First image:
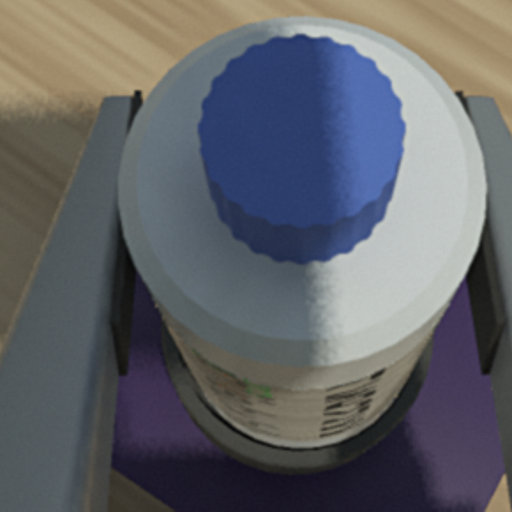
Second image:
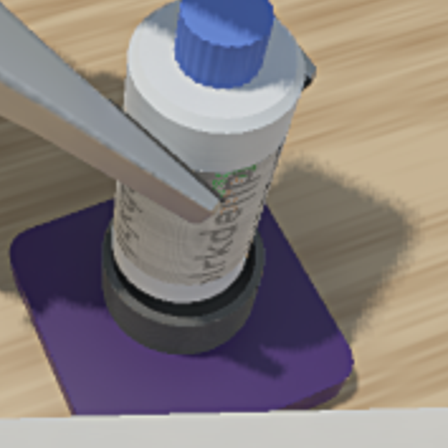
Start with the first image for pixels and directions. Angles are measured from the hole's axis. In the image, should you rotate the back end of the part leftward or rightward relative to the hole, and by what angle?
Rightward, 2°
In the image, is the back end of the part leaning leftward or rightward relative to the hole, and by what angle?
Leftward, 2°
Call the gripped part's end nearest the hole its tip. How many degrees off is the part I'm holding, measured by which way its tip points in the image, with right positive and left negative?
2°
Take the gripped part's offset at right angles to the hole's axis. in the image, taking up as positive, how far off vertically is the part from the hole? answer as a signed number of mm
-1.5 mm
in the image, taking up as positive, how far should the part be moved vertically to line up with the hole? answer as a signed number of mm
+1.5 mm
